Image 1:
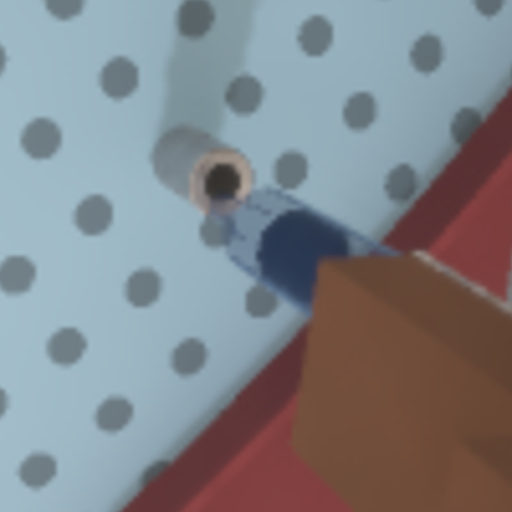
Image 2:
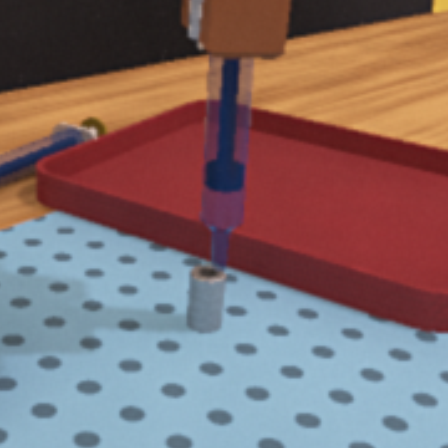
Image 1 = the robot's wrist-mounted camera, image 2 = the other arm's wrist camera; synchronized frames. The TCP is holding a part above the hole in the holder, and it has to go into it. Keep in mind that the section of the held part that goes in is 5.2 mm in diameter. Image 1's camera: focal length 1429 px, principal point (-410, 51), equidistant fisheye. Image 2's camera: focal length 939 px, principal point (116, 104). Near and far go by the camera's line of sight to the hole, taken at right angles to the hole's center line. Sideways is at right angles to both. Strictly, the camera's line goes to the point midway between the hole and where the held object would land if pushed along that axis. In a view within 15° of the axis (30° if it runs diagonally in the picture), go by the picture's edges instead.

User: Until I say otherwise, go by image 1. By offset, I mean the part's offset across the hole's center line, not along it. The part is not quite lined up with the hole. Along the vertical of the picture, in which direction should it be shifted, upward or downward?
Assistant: Upward
